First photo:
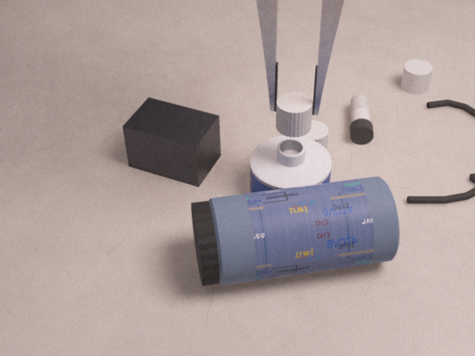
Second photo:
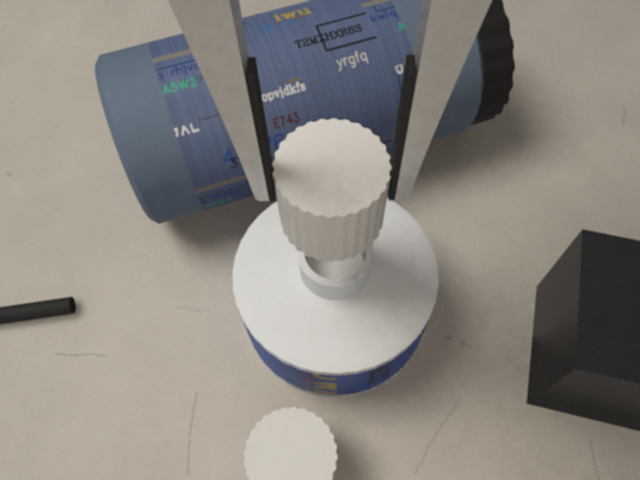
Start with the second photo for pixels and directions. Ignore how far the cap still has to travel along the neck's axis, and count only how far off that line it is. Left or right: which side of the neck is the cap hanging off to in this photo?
left
